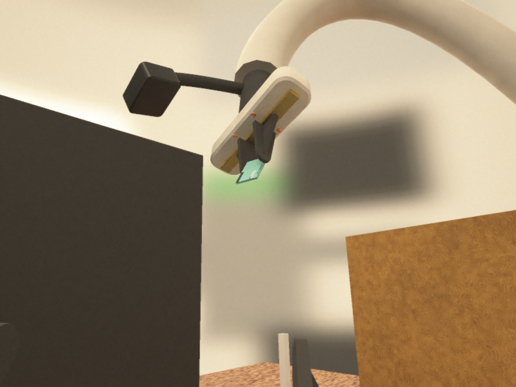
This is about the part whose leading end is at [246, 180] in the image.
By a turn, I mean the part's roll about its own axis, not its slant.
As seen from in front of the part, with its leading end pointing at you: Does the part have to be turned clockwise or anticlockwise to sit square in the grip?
Anticlockwise

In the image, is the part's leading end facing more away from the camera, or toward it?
Toward

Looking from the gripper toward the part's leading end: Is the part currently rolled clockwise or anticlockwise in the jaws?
Anticlockwise
